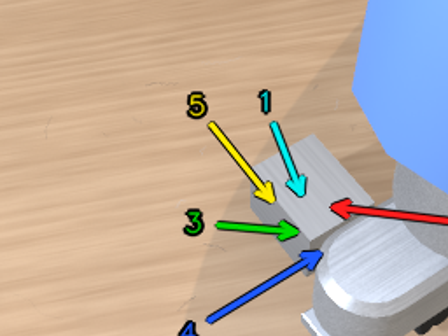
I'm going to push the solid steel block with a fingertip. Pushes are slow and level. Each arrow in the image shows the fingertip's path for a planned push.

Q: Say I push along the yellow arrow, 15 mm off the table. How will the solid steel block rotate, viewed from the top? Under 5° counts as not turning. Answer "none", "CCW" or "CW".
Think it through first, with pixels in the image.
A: The push goes from (211, 124) to (271, 199).
In the image, it goes mostly down.
The center of mass is at (309, 205).
The push's line passes left of the center of mass.
Pushing down, left of the center of mass, turns it counterclockwise.
Answer: CCW
